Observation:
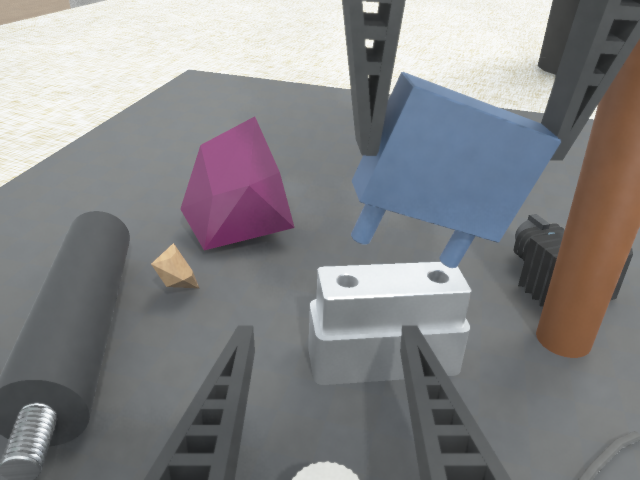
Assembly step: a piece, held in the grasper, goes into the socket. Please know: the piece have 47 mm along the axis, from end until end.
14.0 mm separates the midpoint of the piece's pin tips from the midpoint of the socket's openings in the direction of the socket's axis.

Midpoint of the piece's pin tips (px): (404, 251)
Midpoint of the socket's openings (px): (393, 278)
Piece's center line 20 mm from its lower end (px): (435, 194)
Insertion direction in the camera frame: [-0.05, 0.85, 0.52]
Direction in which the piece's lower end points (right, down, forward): [-0.37, 0.81, 0.45]
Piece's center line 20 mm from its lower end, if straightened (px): (413, 191)
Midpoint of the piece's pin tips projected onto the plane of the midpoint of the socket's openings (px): (399, 289)
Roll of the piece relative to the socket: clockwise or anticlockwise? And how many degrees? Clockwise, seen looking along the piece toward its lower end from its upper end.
0.0°
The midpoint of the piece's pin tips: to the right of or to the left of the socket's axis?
Right
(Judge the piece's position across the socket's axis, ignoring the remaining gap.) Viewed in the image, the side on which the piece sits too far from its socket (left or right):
Right
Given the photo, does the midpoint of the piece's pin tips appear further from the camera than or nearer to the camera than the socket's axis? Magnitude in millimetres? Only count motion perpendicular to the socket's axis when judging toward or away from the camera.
Nearer, 5.5 mm
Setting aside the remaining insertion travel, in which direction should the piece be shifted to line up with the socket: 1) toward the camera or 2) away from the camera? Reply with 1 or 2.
2
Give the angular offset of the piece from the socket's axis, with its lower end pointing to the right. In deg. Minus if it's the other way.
-18.2
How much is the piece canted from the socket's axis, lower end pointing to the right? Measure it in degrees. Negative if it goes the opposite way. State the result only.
-18.2
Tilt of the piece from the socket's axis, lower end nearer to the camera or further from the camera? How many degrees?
Nearer, 6.0°
